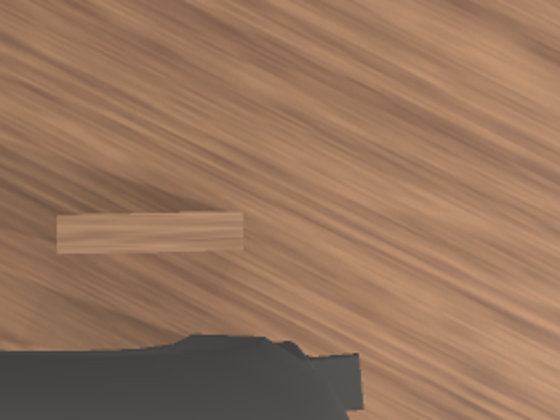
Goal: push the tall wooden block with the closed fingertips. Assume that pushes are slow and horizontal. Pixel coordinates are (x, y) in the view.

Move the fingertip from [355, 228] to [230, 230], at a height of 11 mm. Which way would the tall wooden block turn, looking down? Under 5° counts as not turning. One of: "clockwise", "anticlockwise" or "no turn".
no turn
